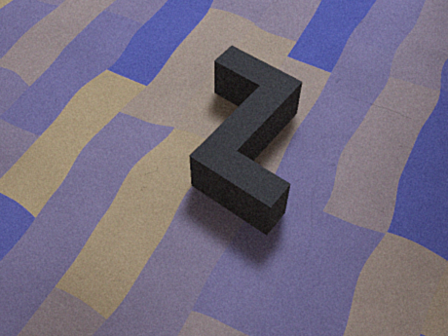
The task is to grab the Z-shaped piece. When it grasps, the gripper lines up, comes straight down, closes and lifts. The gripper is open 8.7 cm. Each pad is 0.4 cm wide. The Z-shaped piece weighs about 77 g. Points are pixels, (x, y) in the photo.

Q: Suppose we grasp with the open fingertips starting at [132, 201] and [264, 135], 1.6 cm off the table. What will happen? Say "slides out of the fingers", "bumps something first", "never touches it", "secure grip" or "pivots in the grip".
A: bumps something first
